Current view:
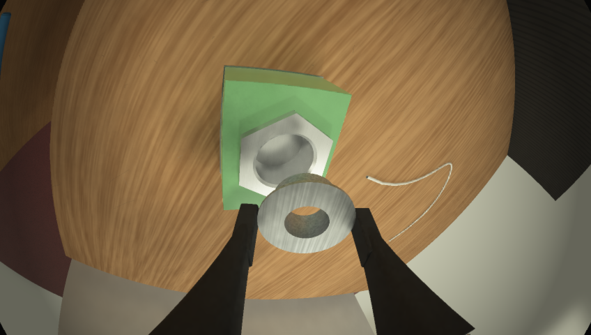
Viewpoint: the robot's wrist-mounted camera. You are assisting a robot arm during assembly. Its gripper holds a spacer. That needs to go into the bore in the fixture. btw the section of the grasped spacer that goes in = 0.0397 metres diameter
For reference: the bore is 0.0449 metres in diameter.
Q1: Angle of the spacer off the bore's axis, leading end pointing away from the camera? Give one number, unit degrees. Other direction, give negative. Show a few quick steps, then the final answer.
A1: Leading end at (304,200)
10 mm back along its center line: (305,211)
If it were straight, that would be at (310,212)
The difference has a component of 2.3 px toward the camera
At about 1.02 px/mm, that's 2.3 / 1.02 = 2.3 mm
Its tail end leans asin(2.3 / 10) = 13° that way, so its leading end points away from the camera
Final answer: 13

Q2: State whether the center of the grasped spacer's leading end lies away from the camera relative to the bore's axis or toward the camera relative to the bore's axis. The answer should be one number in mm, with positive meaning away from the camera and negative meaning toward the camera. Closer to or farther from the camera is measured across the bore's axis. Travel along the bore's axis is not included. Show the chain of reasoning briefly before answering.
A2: Leading end at (304,200), bore at (286,162)
Gap along the axis ≈ 36.5 mm
Pushed straight in, it lands at (288,166)
Its miss has a component of 3.8 px away from the camera
Scale that way ≈ 1.05 px/mm
Offset = 3.8 / 1.05 = 3.6 mm
Final answer: 3.6

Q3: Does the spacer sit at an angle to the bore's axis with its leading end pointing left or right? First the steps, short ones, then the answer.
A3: Leading end at (304,200)
10 mm back along its center line: (305,211)
If it were straight, that would be at (310,212)
The difference has a component of 3.8 px left
At about 1.74 px/mm, that's 3.8 / 1.74 = 2.2 mm
Its tail end leans asin(2.2 / 10) = 13° that way, so its leading end points right
Final answer: right
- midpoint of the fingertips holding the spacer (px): (306,215)
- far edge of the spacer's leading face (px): (313,222)
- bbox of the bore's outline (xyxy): [255, 135, 314, 186]
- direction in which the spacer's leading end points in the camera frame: [-0.02, -0.49, 0.87]
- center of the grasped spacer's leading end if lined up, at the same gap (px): (302,197)
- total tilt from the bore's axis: 18 degrees
